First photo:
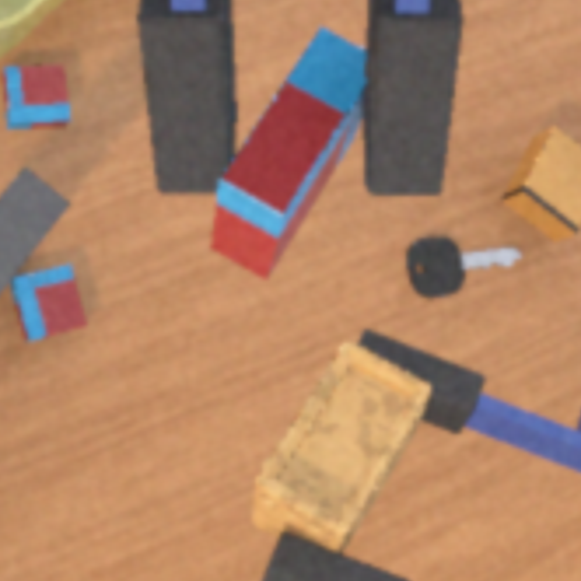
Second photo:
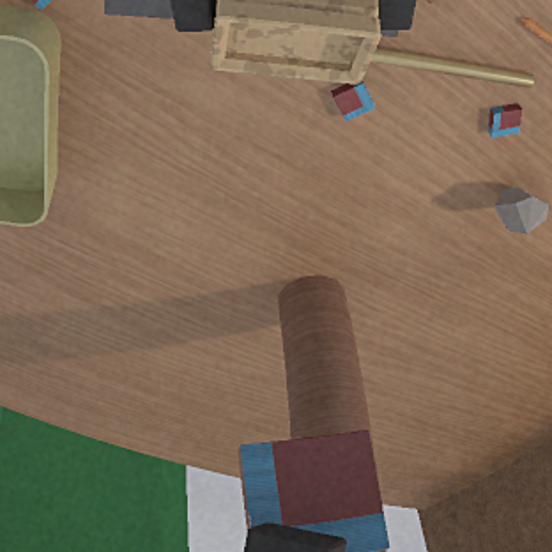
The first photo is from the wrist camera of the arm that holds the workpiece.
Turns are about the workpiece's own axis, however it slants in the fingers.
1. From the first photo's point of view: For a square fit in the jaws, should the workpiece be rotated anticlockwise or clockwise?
anticlockwise

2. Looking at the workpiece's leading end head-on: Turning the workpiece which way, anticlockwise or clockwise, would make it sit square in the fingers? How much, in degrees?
29° clockwise
